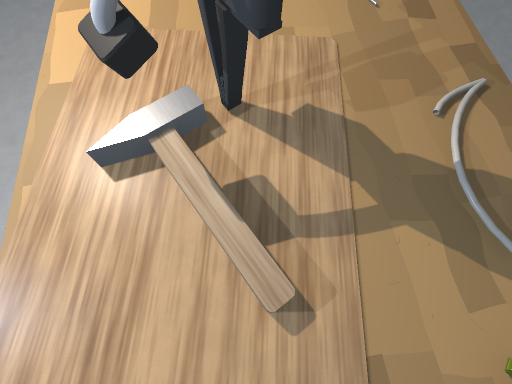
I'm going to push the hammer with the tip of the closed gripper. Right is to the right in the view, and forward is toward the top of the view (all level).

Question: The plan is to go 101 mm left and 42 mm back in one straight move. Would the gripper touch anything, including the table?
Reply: Yes
